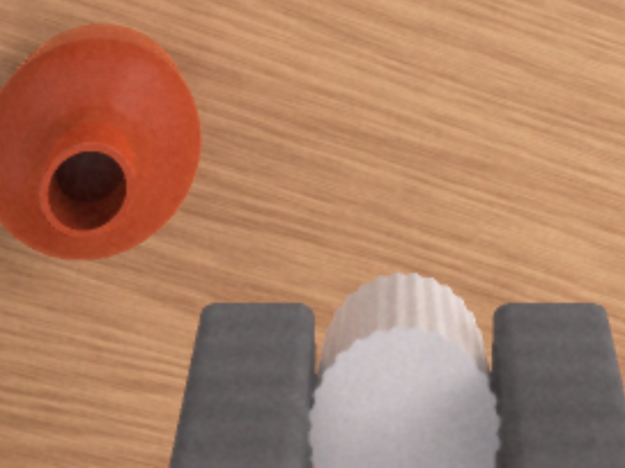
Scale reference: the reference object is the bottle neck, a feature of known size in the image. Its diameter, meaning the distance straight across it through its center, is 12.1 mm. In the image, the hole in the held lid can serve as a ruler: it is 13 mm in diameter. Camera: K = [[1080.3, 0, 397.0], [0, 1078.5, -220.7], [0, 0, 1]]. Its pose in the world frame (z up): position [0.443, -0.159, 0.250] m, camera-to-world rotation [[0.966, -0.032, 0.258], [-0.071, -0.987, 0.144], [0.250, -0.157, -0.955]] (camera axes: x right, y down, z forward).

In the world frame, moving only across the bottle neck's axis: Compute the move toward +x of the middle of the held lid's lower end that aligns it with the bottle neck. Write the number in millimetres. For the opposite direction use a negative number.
-31.2
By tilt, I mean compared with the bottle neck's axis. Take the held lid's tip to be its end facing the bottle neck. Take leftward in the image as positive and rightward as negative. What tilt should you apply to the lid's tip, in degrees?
14.5°
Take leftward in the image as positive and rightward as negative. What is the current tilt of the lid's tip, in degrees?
-14.5°
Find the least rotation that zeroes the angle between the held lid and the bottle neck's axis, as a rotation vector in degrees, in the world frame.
[1, 14, 0]
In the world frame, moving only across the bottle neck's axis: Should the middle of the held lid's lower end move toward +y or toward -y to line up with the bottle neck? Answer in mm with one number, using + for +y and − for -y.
12.2
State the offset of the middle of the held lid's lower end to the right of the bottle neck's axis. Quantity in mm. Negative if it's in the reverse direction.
32.0
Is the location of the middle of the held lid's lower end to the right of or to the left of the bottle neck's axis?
Right
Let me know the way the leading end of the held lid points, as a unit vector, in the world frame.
[0.25, -0.02, -0.97]
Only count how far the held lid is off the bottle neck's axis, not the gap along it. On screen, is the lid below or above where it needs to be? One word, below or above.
below
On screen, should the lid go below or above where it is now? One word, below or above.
above
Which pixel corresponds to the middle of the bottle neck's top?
[87, 190]
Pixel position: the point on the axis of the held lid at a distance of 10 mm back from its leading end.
[403, 398]
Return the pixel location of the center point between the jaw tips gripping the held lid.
[403, 361]
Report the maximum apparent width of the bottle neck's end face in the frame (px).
101
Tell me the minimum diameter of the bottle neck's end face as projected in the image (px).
92
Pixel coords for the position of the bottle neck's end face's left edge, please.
[38, 193]
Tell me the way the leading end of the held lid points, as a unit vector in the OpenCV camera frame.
[0.00, 0.17, 0.99]
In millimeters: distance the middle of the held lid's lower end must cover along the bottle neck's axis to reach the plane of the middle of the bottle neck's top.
Unclear when looking along the axis: probably 38 to 55 mm. A look from the side would help.
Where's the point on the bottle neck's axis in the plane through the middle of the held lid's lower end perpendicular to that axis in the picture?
[77, 277]
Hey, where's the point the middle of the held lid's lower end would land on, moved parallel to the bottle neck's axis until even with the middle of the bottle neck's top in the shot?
[328, 254]
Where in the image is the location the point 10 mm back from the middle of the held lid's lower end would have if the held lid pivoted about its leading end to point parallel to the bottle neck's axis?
[431, 397]
